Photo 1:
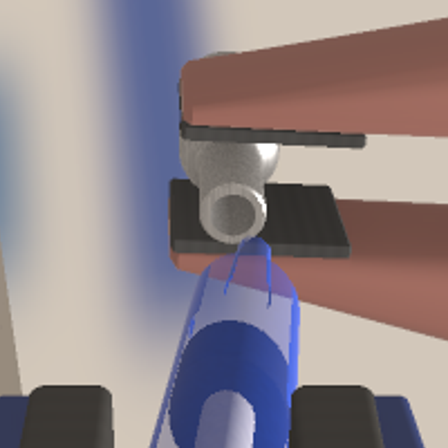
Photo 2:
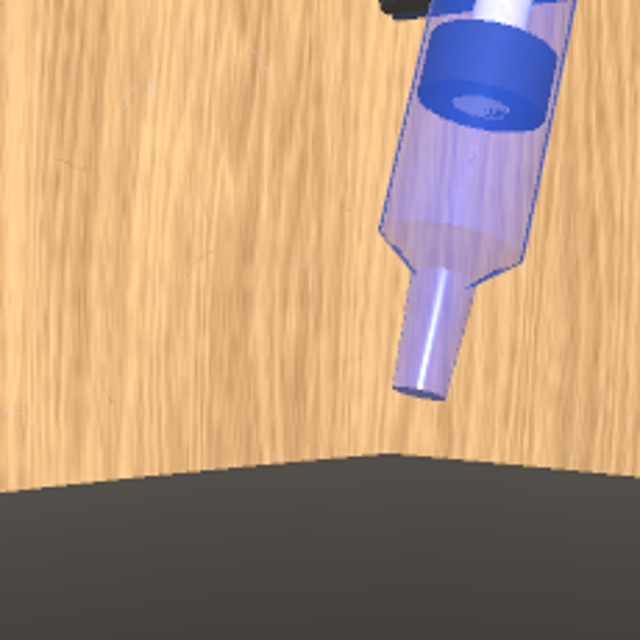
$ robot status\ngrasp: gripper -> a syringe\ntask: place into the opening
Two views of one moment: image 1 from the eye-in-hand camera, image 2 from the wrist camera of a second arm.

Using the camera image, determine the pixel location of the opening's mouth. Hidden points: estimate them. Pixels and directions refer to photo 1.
[232, 215]
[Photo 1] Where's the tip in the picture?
[254, 253]
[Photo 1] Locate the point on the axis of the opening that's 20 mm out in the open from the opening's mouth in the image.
[238, 321]
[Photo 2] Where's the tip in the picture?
[418, 393]
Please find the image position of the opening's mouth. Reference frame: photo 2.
[388, 520]
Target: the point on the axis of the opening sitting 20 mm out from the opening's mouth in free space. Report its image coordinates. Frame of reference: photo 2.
[387, 293]
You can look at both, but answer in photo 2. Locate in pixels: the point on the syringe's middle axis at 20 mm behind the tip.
[465, 177]
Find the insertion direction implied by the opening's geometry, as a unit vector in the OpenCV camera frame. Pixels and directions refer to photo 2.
[0.01, 0.98, 0.19]
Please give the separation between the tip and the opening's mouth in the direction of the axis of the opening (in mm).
11 mm
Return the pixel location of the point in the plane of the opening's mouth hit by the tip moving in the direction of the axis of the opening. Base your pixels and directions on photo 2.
[419, 523]
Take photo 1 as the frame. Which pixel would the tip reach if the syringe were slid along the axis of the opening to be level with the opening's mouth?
[249, 200]
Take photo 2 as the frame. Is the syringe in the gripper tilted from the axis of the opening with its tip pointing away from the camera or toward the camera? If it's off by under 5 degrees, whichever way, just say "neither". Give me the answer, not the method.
toward
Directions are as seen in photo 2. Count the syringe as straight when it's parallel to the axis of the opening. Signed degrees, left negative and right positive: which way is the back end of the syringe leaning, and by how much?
+12.3°
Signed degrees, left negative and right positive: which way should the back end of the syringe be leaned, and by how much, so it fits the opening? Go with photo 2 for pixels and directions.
-12.3°
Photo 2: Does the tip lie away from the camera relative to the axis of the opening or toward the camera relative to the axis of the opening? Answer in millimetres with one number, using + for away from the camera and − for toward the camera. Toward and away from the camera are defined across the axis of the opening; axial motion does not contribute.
-2
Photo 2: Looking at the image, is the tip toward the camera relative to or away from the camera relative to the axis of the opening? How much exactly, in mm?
toward, 2 mm
